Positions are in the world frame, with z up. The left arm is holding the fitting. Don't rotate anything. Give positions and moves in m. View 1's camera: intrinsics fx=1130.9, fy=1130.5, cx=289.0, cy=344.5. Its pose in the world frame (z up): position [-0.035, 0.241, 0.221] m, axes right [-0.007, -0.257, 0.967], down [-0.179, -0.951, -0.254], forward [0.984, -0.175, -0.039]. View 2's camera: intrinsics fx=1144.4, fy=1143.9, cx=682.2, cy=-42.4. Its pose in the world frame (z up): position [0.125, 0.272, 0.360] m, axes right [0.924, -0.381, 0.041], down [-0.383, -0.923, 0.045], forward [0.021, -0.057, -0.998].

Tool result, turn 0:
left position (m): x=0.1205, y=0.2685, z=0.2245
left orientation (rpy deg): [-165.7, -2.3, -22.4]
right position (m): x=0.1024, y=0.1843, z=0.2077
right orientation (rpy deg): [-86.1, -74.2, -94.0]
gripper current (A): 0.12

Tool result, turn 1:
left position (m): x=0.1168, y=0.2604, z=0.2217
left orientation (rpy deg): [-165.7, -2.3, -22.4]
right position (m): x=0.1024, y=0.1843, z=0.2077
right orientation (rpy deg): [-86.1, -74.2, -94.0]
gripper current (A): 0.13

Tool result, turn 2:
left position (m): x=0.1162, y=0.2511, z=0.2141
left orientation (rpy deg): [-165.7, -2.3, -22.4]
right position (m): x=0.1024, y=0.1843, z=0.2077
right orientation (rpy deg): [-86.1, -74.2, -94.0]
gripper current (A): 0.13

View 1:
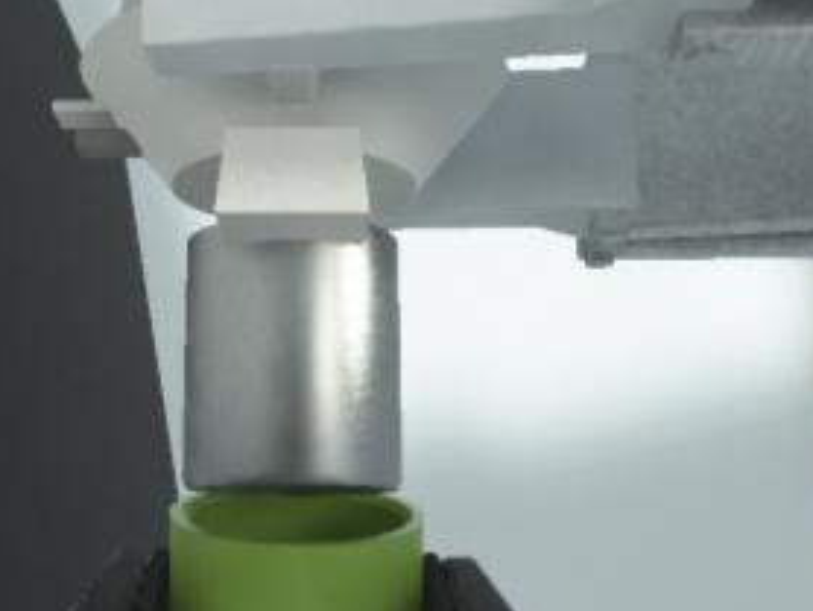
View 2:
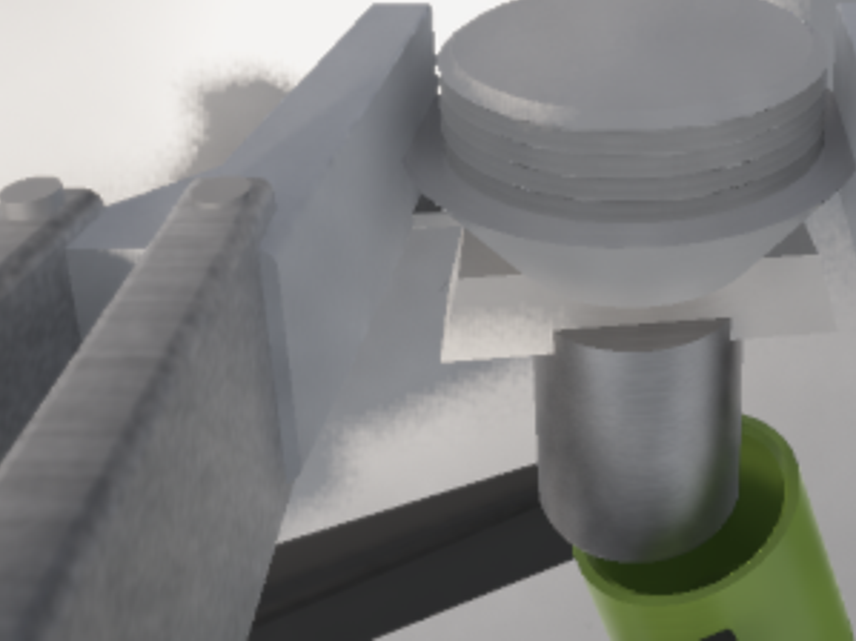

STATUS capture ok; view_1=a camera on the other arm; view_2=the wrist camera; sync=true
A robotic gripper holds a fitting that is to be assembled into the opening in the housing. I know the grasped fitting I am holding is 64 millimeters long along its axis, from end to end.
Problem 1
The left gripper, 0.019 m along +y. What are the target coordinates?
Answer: x=0.1162, y=0.2701, z=0.2141
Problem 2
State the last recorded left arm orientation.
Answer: [-165.7, -2.3, -22.4]
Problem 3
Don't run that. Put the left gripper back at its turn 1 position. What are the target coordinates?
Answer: x=0.1168, y=0.2604, z=0.2217
